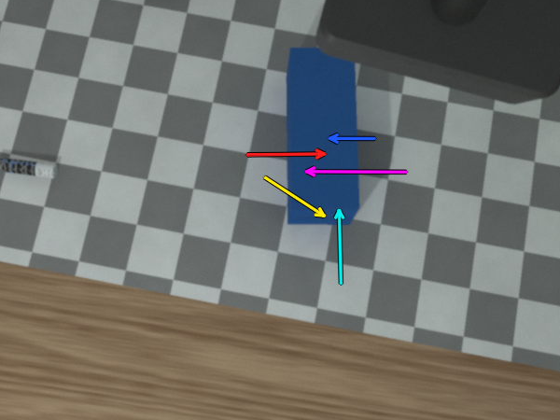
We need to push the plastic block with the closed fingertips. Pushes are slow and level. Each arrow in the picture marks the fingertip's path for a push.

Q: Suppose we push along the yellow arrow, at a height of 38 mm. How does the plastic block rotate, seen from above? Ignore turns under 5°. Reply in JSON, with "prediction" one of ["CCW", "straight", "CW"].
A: {"prediction": "CCW"}
